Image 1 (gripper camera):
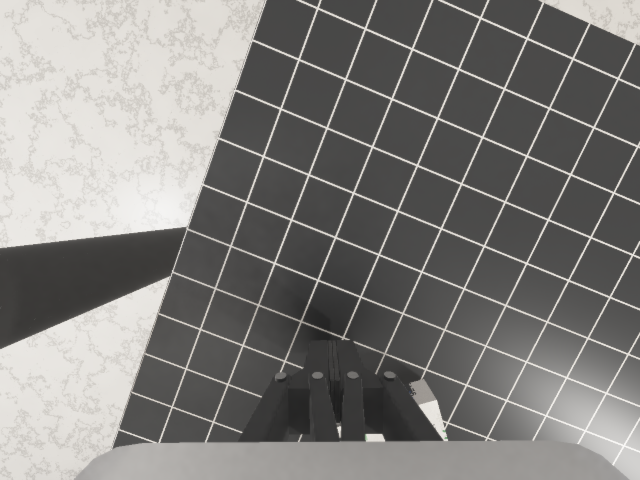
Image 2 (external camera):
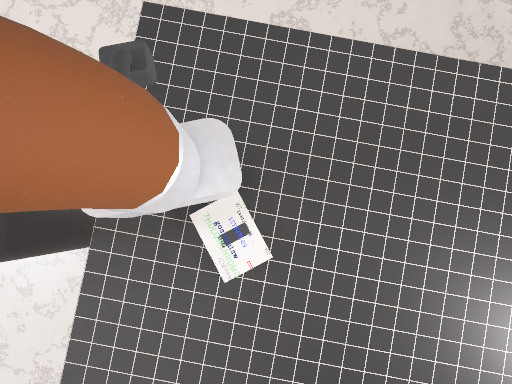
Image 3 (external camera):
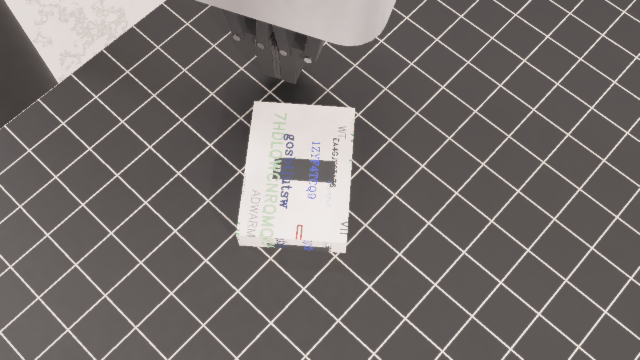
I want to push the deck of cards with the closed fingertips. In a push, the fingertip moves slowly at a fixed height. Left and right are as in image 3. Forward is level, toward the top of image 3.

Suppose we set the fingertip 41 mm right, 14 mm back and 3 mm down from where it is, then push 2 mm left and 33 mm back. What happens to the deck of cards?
It slides, and turns clockwise by about 15° (seen from above).
